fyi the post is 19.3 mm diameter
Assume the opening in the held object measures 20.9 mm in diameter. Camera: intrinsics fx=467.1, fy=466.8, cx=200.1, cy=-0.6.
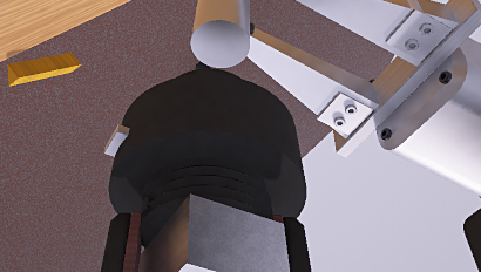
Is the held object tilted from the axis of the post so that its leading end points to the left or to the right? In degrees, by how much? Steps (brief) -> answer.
Leading end at (208,102)
30 mm back along its center line: (207,200)
If it were straight, that would be at (199,196)
The difference has a component of 8.3 px to the right
At about 4.46 px/mm, that's 8.3 / 4.46 = 1.9 mm
Its rear end leans asin(1.9 / 30) = 4° that way, so its leading end points to the left
Final answer: Left, 4 degrees
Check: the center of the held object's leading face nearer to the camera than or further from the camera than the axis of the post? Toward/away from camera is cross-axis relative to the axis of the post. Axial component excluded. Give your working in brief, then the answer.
Leading end at (208,102), post at (220,44)
Gap along the axis ≈ 26.0 mm
Pushed straight on, it lands at (214,47)
Its miss has a component of 3.1 px further from the camera
Scale that way ≈ 2.48 px/mm
Offset = 3.1 / 2.48 = 1.2 mm
Final answer: Further
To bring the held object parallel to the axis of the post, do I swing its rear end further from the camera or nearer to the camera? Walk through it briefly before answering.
If it were straight, the held object would be seen about 43° from end-on
It's seen about 46° from end-on
Its rear end leans 46 - 43 = 3° further from the camera, so its leading end points nearer to the camera
Final answer: Nearer
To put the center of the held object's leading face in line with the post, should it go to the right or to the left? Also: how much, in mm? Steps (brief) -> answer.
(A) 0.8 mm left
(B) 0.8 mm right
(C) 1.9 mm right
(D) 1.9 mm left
Leading end at (208,102), post at (220,44)
Gap along the axis ≈ 26.0 mm
Pushed straight on, it lands at (214,47)
Its miss has a component of 5.7 px to the left
Scale that way ≈ 3.07 px/mm
Offset = 5.7 / 3.07 = 1.9 mm
Final answer: C
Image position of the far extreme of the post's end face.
(218,67)
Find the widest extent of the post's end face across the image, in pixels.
59 px
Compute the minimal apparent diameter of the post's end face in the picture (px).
48 px
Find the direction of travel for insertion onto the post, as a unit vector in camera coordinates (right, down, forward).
[0.09, -0.51, 0.86]
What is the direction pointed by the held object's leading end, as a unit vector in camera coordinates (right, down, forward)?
[0.03, -0.55, 0.83]
